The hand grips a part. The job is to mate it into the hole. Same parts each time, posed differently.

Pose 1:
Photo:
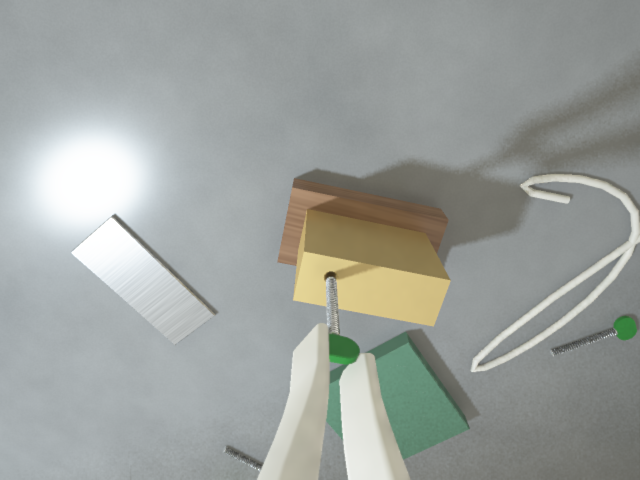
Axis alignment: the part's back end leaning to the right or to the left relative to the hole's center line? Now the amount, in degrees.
0°
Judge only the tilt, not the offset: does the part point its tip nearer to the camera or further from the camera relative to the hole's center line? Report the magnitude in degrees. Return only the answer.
0°
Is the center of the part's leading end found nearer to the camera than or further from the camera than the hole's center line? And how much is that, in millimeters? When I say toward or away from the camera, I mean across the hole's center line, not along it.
0.0 mm
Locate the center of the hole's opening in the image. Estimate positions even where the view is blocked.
(331, 277)
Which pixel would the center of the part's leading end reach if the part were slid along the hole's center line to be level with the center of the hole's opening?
(331, 277)
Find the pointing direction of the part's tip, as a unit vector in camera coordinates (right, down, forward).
[0.00, -0.40, 0.92]
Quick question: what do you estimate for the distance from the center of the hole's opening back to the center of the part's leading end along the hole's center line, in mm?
2.8 mm

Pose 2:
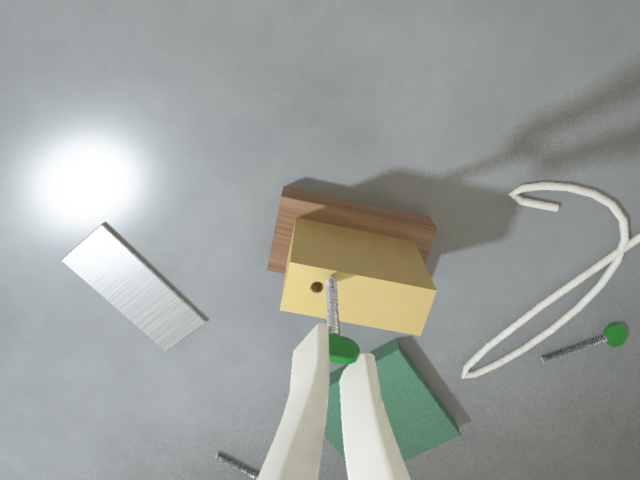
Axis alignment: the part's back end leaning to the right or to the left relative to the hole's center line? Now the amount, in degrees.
0°
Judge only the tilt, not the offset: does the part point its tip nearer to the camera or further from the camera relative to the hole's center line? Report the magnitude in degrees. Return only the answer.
0°
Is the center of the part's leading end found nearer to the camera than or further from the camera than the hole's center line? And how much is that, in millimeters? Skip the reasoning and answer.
nearer, 3.7 mm
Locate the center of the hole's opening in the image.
(317, 287)
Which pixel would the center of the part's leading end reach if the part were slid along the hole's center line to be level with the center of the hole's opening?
(331, 278)
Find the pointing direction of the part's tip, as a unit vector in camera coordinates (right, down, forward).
[0.00, -0.40, 0.92]
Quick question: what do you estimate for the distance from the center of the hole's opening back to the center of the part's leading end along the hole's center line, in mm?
1.9 mm

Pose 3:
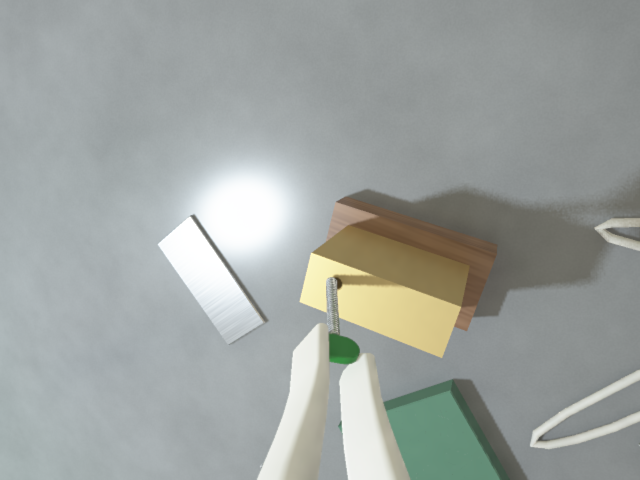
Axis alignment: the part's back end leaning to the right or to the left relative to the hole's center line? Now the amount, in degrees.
right, 20°
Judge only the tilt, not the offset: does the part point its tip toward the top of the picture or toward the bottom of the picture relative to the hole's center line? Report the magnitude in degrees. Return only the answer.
up, 8°
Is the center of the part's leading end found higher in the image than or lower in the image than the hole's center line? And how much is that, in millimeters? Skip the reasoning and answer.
higher, 1.2 mm
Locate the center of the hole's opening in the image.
(335, 283)
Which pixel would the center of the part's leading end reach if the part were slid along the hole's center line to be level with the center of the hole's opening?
(332, 280)
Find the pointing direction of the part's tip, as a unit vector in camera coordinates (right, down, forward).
[0.00, -0.40, 0.92]
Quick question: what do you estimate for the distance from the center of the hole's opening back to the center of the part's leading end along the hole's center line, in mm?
1.2 mm

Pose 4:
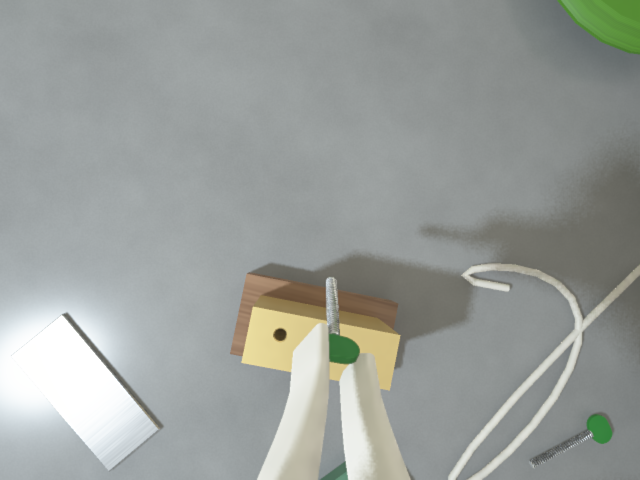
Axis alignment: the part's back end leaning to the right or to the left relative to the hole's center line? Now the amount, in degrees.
left, 3°
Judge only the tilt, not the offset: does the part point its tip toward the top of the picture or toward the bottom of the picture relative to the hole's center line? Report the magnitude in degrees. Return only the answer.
up, 25°
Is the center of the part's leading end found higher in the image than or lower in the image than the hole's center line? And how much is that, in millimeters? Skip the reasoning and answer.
higher, 19.7 mm
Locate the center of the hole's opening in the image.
(280, 334)
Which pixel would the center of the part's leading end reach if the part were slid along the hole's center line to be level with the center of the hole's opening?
(330, 280)
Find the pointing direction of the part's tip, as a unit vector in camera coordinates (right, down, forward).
[0.00, -0.40, 0.92]
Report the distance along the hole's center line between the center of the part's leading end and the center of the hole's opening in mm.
Unclear when looking along the axis: probably 0 to 16 mm. A side view would help.

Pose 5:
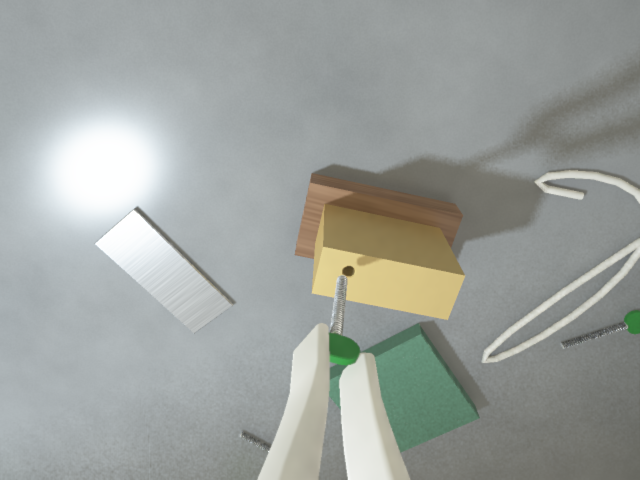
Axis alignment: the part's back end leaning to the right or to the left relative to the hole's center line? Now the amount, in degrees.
left, 4°
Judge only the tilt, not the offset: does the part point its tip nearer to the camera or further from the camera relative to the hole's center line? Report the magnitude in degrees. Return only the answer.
further, 1°
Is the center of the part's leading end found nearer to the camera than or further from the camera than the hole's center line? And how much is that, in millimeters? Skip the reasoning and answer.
nearer, 2.0 mm
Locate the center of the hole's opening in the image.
(348, 271)
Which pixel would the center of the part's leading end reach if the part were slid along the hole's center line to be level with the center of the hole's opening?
(341, 267)
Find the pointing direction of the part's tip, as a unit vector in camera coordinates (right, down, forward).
[0.10, -0.41, 0.91]
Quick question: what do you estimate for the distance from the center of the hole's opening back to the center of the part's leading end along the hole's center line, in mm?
9.0 mm

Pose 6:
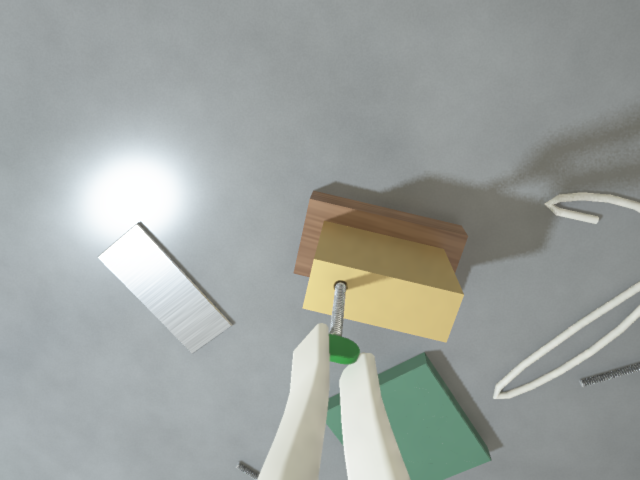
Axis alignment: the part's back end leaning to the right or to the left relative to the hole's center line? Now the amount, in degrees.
0°
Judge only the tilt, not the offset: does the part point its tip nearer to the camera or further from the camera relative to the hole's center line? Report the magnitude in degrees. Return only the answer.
0°
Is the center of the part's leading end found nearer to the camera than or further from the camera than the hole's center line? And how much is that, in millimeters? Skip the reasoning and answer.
further, 0.1 mm
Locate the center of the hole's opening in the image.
(340, 286)
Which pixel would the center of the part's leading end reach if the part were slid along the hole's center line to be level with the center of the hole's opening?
(340, 286)
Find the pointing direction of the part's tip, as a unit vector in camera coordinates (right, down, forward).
[0.09, -0.34, 0.94]
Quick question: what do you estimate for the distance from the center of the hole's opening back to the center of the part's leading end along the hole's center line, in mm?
0.4 mm
